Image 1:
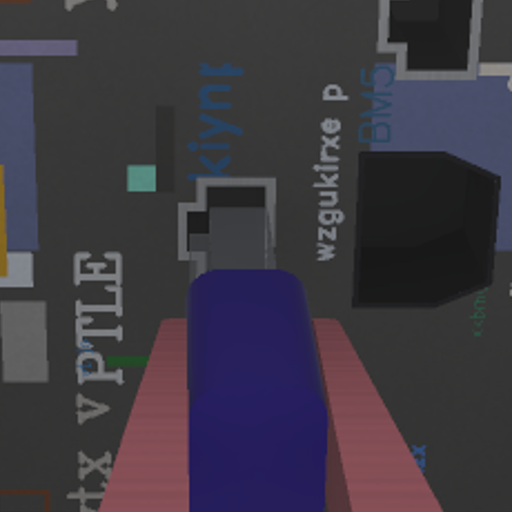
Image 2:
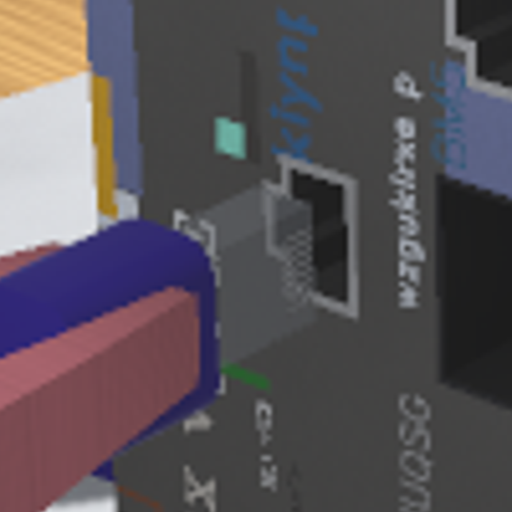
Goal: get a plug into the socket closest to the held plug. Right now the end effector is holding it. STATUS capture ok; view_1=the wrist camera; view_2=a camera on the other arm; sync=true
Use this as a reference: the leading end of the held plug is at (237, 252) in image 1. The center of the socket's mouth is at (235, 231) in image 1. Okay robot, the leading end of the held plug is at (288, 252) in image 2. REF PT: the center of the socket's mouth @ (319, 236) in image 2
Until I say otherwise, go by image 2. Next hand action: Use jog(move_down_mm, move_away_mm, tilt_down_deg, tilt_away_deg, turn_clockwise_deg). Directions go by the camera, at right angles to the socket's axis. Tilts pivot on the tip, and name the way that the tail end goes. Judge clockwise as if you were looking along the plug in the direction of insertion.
jog(0.0, 0.0, 0, 0, 0)
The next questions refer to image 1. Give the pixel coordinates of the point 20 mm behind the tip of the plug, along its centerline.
(248, 371)
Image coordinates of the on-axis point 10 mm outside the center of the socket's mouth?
(240, 282)
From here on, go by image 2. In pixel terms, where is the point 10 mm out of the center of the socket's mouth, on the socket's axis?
(244, 273)
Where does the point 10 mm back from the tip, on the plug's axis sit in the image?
(212, 290)
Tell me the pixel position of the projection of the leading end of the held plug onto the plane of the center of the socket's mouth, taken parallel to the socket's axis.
(319, 236)
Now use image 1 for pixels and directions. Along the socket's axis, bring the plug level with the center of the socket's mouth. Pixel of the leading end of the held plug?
(235, 231)
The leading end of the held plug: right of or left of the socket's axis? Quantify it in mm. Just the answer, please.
0.0 mm
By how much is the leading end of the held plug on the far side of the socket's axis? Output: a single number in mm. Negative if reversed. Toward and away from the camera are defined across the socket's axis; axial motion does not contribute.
0.0
